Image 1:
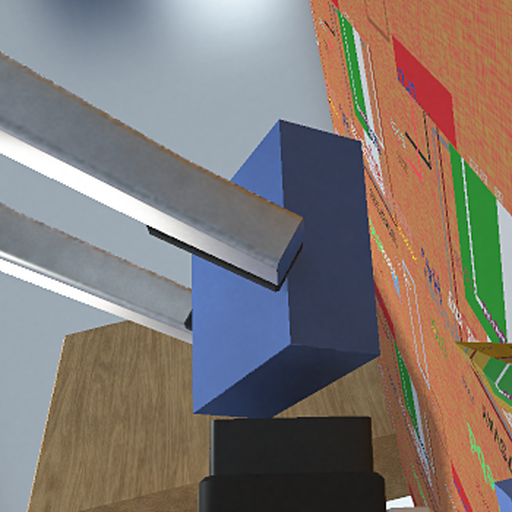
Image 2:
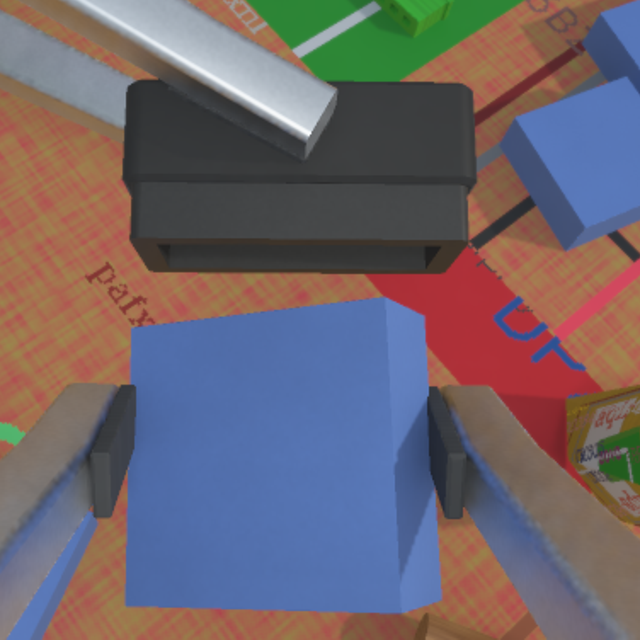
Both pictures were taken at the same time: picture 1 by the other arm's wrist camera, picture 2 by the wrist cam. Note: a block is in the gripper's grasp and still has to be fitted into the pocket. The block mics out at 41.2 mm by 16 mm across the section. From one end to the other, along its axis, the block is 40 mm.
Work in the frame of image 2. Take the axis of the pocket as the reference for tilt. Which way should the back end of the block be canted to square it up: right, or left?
It should be canted left.
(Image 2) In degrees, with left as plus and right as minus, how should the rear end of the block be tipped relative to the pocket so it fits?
+2°
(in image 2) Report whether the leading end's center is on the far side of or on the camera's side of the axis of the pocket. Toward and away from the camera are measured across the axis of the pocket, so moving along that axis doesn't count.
camera's side
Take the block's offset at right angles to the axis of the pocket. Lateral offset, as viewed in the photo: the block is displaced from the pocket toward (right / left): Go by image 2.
Left
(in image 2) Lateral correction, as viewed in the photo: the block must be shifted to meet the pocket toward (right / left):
Right
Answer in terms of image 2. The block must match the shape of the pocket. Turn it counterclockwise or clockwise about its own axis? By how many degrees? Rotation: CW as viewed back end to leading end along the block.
27 degrees clockwise
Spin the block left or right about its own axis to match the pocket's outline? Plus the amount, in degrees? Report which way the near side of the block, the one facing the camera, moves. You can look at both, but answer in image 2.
27 degrees right
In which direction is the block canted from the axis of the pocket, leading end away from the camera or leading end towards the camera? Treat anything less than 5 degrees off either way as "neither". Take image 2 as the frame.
neither
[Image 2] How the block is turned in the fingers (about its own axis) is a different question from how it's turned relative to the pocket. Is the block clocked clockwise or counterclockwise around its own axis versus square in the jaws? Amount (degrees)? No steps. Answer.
27 degrees counterclockwise
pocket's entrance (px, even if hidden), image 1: (291, 449)
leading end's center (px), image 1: (277, 387)
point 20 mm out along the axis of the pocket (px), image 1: (289, 340)
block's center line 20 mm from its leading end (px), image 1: (273, 282)
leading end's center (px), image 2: (276, 321)
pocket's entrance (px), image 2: (298, 257)
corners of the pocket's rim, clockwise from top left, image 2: (156, 243), (442, 245), (425, 269), (169, 267)
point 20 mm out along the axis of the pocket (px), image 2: (298, 387)
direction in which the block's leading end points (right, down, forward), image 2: [-0.03, -0.96, 0.27]
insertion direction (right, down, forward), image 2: [0.00, -0.97, 0.25]
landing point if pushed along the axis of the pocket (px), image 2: (276, 254)
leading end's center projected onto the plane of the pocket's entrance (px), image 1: (278, 445)
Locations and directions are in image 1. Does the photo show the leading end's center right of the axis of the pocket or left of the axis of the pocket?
left
